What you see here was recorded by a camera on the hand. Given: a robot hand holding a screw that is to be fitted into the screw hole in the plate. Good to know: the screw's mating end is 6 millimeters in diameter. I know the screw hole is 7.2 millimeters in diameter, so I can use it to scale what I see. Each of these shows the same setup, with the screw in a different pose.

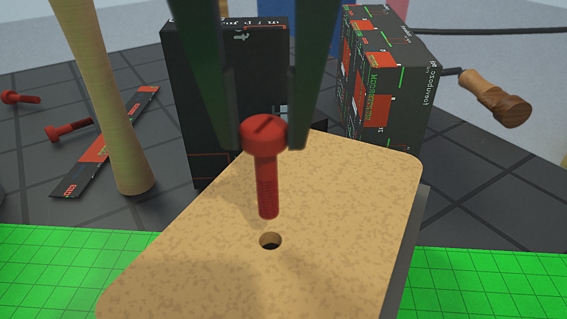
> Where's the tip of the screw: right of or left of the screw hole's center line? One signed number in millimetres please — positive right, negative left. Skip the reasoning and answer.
0.0
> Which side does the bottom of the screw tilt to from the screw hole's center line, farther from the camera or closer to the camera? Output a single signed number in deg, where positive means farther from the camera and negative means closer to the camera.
0
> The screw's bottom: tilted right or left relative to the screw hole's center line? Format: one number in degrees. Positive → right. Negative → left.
0
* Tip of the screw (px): [268, 212]

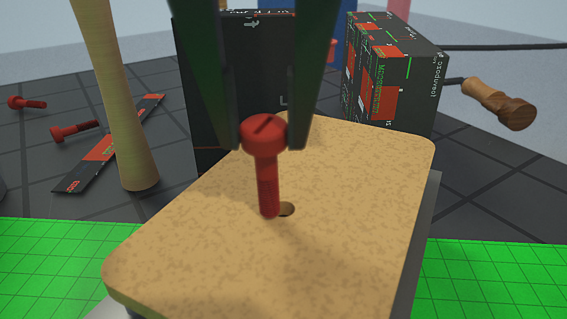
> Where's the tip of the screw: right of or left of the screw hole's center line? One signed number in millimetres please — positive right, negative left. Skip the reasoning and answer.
-3.8
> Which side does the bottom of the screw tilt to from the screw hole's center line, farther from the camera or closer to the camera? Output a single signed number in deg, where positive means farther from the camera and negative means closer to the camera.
6
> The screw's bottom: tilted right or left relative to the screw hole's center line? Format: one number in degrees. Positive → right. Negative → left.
1
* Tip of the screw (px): [269, 210]

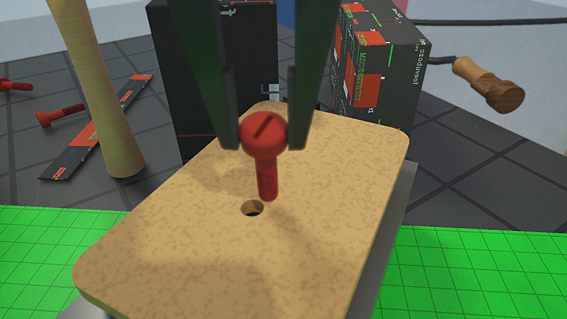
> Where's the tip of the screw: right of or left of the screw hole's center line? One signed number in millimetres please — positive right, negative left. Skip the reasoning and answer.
5.1
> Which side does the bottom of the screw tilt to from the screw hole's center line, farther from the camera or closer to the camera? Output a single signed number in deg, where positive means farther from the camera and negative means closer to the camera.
15
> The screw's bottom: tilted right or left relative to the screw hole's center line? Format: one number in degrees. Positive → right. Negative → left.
1
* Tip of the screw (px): [268, 193]

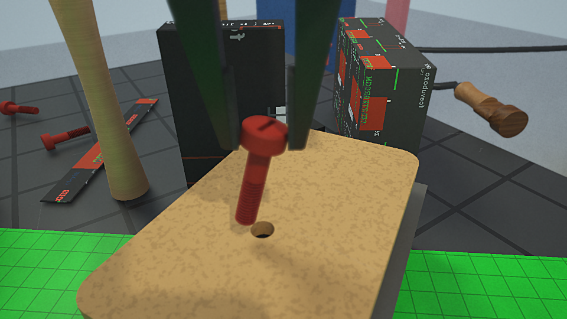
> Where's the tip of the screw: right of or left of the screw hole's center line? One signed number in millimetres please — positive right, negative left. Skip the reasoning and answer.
-4.6
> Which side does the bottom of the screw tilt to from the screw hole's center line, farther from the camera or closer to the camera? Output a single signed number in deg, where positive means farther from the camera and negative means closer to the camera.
-1
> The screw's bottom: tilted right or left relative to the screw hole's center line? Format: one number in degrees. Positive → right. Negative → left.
-14
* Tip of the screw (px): [245, 218]

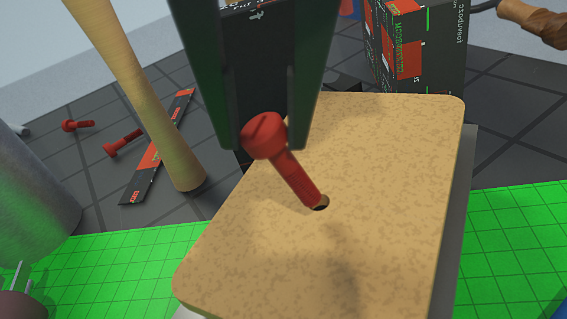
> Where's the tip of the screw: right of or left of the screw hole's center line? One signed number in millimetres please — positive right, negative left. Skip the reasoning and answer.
-1.5
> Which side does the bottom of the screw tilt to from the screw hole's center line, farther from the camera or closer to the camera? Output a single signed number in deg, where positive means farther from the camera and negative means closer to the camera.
1
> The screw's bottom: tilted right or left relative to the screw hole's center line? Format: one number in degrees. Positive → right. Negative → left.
15
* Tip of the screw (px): [312, 199]

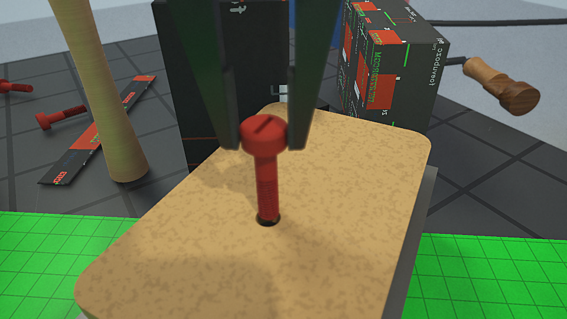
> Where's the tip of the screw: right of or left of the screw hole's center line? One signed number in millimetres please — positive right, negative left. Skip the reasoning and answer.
0.3
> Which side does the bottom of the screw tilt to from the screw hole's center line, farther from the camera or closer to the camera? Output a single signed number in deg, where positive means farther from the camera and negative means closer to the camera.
0
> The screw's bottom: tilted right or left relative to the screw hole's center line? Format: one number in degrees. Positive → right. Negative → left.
0
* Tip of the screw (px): [268, 212]

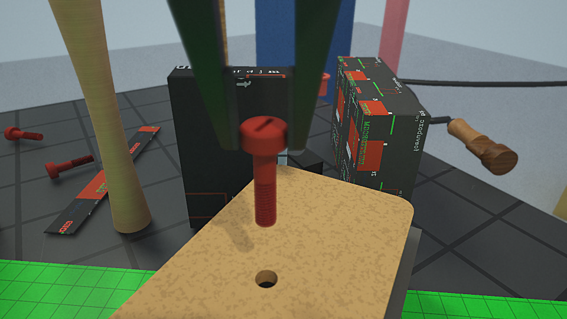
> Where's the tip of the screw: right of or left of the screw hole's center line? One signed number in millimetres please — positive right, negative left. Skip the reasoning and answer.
0.1
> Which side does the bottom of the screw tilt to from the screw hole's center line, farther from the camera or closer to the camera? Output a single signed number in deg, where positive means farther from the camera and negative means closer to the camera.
0
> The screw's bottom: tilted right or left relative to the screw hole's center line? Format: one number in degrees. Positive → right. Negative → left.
0
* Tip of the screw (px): [265, 220]

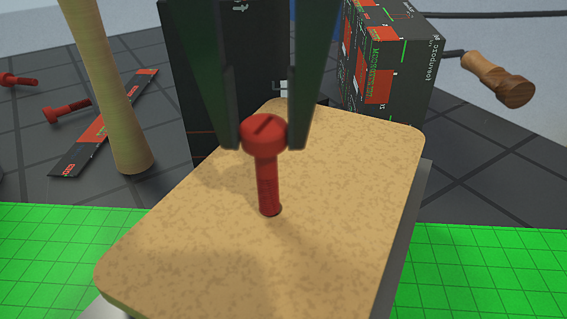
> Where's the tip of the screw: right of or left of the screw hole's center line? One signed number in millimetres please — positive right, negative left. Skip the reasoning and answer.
-0.4
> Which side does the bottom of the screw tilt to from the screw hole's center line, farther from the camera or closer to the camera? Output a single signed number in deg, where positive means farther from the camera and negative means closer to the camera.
2
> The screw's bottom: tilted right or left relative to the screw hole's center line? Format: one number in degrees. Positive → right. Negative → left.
0
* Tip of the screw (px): [269, 208]
